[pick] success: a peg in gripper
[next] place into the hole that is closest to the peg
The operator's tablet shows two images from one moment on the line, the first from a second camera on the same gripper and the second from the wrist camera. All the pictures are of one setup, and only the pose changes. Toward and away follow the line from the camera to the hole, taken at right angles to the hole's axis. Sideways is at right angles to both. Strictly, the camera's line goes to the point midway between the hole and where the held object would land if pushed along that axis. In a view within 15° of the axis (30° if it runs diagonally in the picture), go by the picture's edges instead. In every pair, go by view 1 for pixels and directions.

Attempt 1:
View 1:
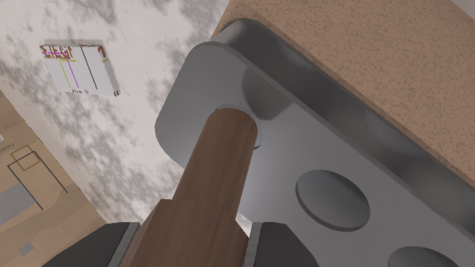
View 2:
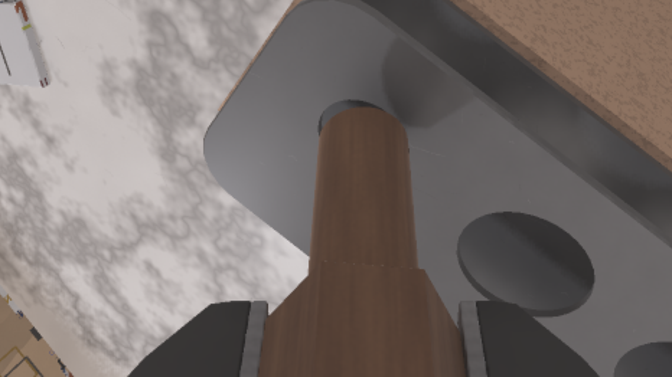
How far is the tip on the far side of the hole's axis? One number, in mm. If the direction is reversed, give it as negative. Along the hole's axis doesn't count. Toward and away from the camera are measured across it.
-5.2
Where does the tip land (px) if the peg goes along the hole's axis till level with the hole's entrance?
(241, 116)
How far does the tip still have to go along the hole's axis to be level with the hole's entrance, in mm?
5.0 mm

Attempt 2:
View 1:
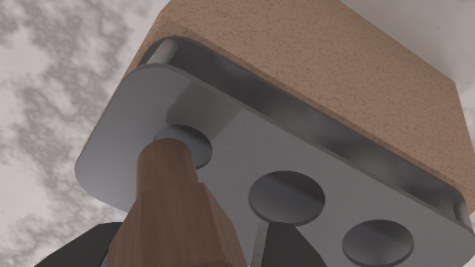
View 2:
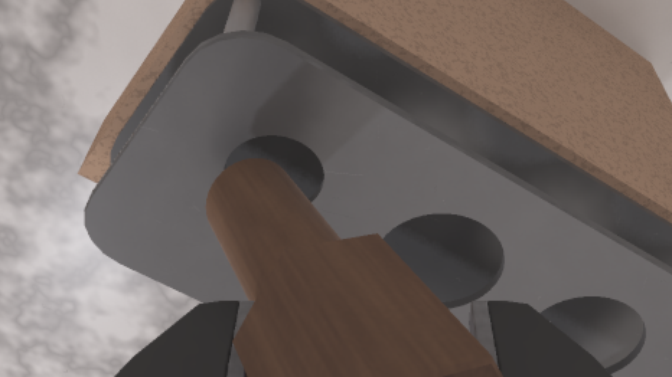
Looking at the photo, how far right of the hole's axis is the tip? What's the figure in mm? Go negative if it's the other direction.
-3.2
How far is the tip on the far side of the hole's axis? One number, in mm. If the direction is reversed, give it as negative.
+3.1
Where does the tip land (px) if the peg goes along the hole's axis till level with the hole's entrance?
(169, 151)
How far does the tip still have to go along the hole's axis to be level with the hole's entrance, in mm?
4.1 mm

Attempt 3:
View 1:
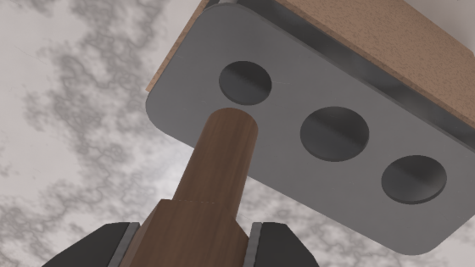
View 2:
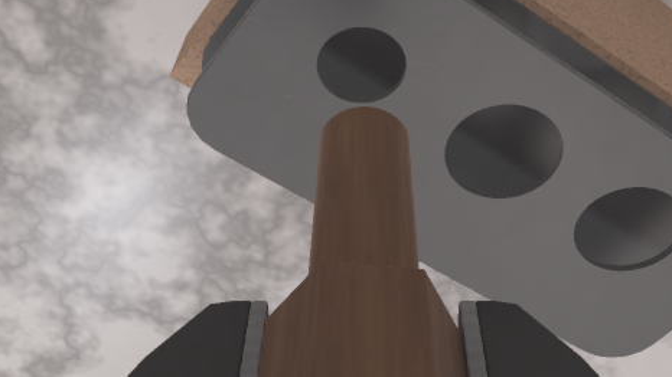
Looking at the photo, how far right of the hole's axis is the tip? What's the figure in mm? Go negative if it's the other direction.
+0.8
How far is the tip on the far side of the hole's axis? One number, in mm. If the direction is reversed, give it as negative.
+0.4
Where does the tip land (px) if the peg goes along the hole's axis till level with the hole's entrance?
(247, 85)
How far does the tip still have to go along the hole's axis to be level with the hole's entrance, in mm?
22.3 mm

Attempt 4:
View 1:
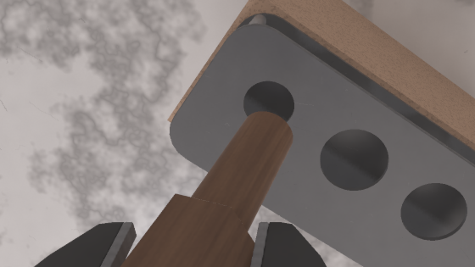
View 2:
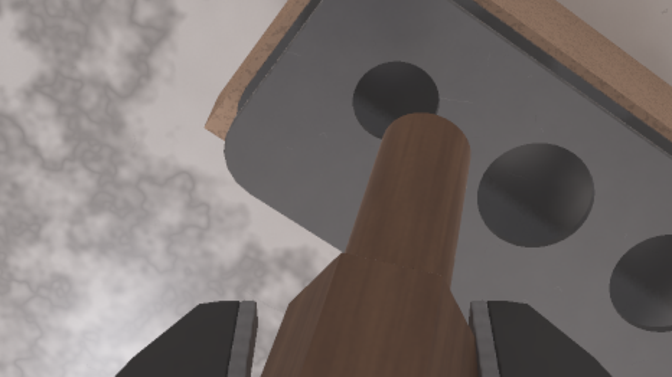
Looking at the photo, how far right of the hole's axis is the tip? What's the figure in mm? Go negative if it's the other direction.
+3.1
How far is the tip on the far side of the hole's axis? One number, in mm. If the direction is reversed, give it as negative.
-4.4
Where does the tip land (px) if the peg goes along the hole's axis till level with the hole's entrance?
(281, 97)
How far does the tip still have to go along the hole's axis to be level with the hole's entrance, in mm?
25.4 mm

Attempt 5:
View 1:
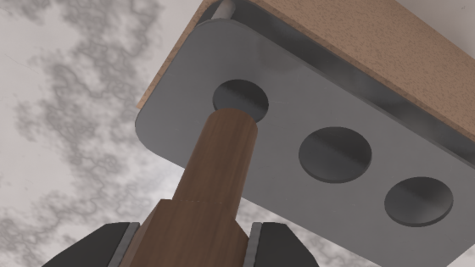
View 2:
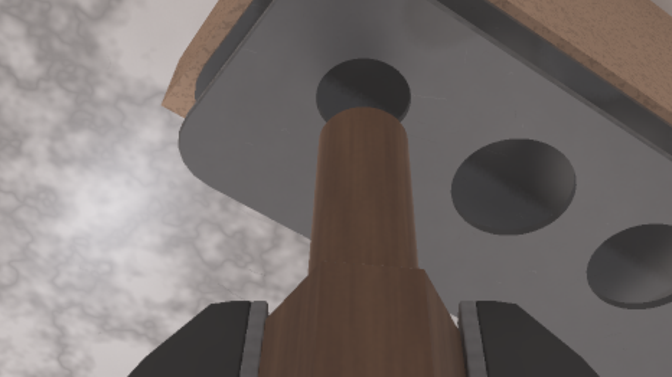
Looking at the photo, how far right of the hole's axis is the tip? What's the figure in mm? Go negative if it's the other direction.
0.0
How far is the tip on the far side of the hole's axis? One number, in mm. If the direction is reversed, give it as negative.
0.0
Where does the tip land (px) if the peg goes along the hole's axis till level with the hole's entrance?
(240, 103)
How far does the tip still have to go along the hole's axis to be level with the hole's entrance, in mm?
11.9 mm

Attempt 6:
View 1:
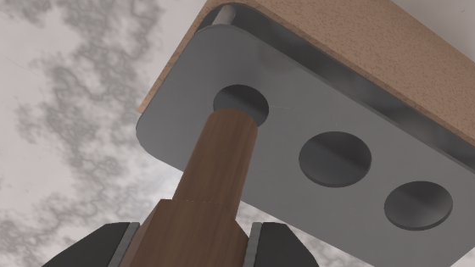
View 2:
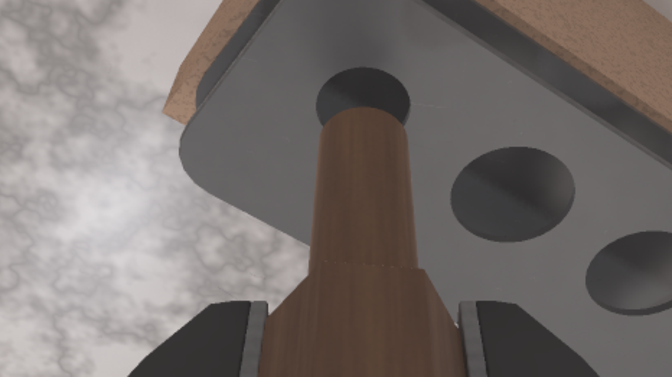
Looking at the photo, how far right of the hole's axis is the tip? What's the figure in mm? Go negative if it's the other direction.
-0.6
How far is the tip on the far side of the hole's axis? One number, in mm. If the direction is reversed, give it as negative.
-1.7
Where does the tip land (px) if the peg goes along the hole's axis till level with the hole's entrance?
(240, 103)
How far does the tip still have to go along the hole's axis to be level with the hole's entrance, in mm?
11.8 mm
